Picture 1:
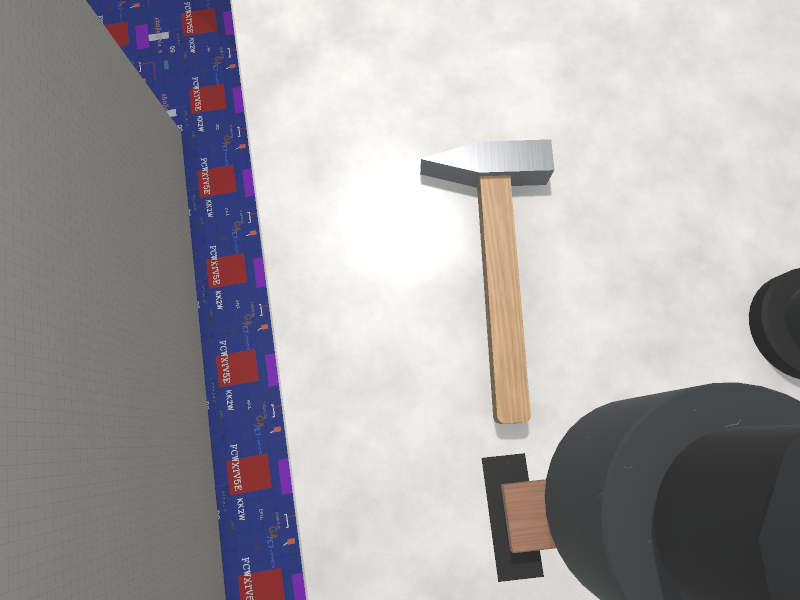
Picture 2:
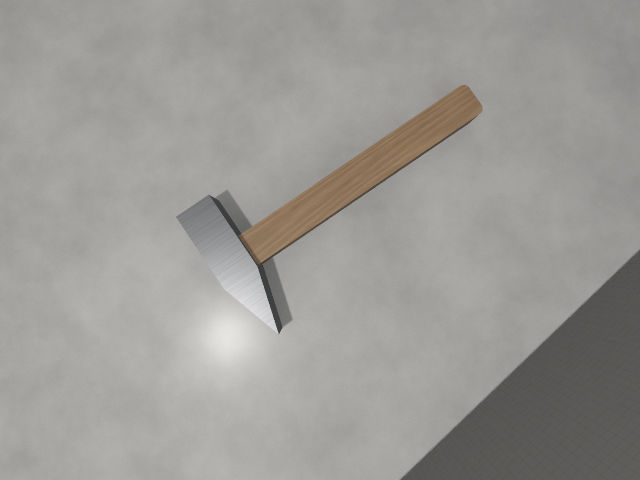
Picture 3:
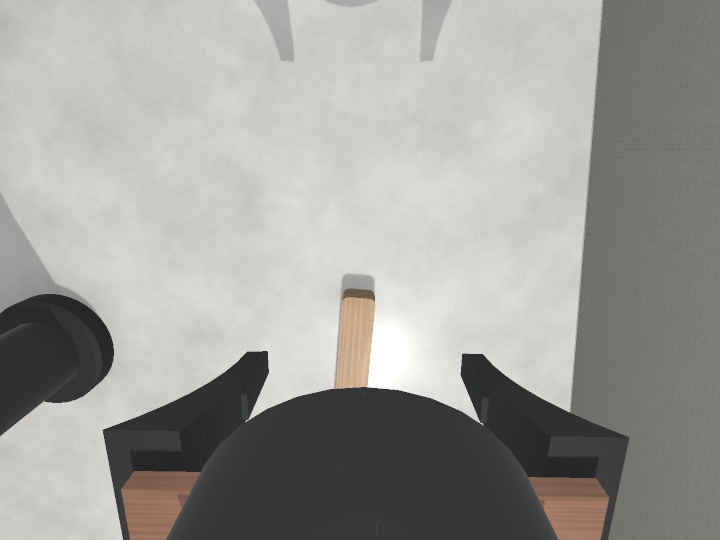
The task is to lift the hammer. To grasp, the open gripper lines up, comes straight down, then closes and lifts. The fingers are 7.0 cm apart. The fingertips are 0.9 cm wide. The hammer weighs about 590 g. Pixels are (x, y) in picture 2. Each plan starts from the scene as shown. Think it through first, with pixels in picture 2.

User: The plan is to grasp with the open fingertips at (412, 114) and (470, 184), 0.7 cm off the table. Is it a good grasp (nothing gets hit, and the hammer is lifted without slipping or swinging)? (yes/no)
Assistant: Way in: clear.
The fingers overlap it by 1.4 cm from their tips.
Width at the pads: 2.6 cm
Once gripped, the pads press on it about 10° from head-on.
Weight: about 590 g
Center of mass: (245, 247), 16.5 cm horizontally from the middle of where it's gripped
That's more twist than the pads can resist.
Answer: no

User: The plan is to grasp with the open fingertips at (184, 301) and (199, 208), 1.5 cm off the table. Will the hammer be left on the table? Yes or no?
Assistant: Way in: a finger hits the hammer at (200, 204).
Answer: Yes

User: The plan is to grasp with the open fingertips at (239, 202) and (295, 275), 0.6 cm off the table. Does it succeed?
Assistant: Way in: clear.
The fingers overlap it by 1.5 cm from their tips.
Width at the pads: 2.5 cm
Once gripped, the pads press on it head-on.
Weight: about 590 g
Center of mass: (245, 247), 1.7 cm horizontally from the middle of where it's gripped
The pads can hold that.
Answer: Yes.
